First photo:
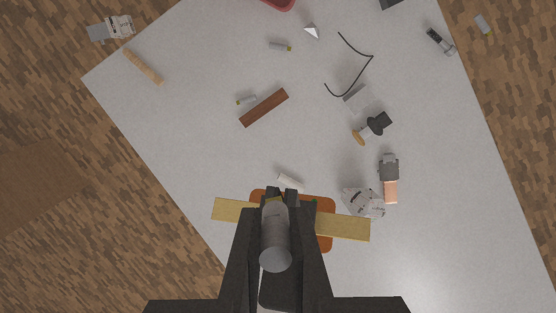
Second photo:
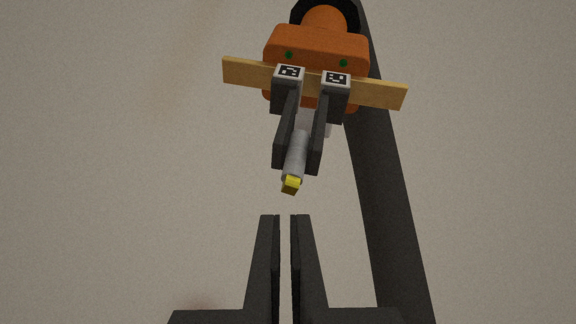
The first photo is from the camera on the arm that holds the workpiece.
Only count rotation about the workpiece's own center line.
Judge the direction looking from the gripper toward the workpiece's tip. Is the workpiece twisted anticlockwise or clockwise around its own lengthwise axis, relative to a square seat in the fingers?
anticlockwise
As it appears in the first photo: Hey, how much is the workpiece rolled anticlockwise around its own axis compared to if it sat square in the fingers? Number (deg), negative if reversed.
13.7
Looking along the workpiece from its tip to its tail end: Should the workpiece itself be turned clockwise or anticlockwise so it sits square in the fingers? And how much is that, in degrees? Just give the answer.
anticlockwise, 13.7°
